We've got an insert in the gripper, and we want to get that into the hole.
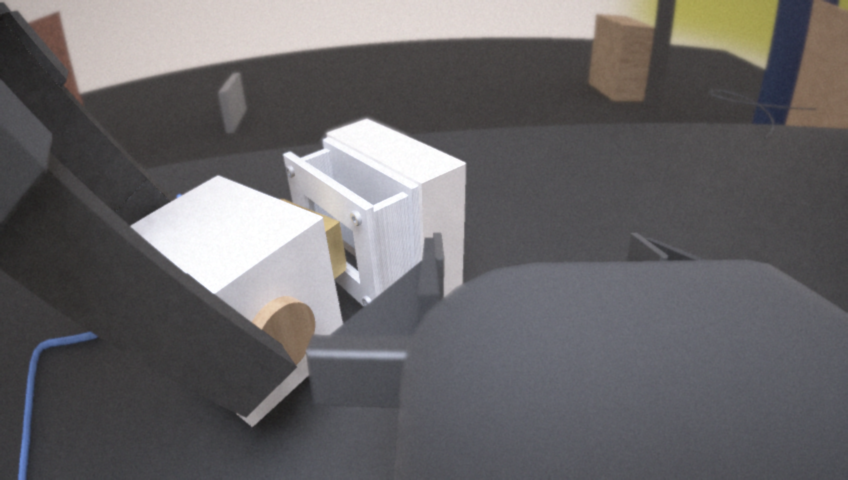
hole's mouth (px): (330, 238)
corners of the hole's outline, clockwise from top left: (305, 197), (351, 232), (358, 280), (314, 242)
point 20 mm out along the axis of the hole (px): (285, 260)
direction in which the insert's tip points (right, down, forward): [0.56, -0.49, 0.67]
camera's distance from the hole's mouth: 18.2 cm
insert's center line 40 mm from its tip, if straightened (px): (221, 277)
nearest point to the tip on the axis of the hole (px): (321, 242)
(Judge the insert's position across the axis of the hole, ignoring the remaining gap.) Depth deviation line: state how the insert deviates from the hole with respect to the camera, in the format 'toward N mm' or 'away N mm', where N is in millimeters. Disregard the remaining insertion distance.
away 2.2 mm
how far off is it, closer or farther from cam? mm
farther, 2.2 mm
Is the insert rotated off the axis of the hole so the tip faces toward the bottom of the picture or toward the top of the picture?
up
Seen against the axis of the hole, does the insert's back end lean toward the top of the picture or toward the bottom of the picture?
down
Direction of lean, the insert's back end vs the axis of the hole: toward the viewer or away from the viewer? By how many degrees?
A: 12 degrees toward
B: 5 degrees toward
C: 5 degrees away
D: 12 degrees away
A
